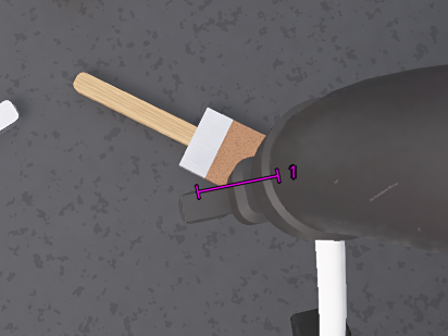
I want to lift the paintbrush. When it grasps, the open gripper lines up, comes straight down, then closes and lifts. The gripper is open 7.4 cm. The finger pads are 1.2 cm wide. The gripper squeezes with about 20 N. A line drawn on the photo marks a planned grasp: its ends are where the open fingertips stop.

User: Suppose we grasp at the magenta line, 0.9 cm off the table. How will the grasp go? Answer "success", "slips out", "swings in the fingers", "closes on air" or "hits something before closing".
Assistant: slips out
